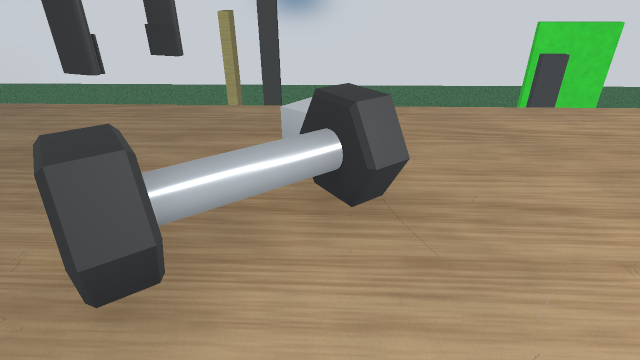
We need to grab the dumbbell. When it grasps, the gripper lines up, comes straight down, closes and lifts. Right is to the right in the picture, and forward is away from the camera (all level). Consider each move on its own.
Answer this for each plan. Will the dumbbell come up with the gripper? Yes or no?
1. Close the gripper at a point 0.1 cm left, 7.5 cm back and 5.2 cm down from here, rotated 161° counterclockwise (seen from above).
No
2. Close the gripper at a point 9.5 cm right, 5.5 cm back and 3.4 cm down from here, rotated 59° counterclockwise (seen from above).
No
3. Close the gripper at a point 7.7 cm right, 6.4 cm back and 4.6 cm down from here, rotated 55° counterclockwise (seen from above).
Yes
